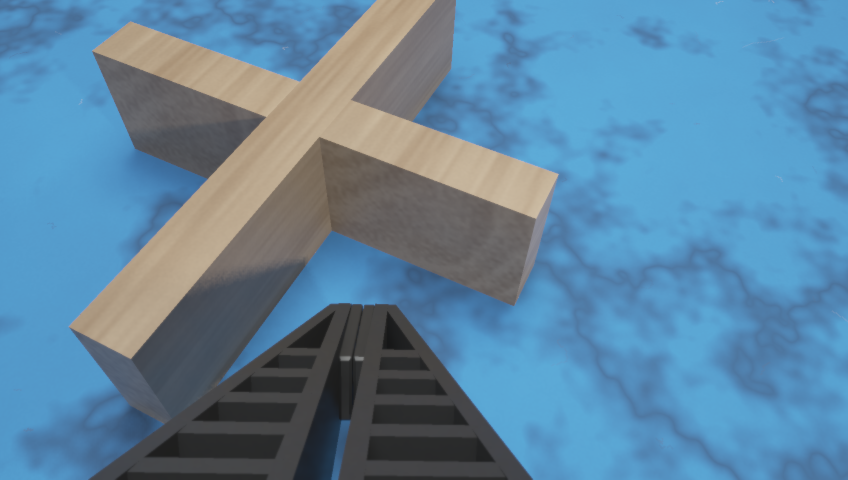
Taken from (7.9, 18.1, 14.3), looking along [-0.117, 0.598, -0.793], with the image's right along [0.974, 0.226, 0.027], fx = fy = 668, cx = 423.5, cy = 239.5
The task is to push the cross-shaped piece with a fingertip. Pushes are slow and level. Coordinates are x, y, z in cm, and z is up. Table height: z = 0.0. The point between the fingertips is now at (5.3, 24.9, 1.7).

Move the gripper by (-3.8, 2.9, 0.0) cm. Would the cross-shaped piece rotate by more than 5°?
Yes
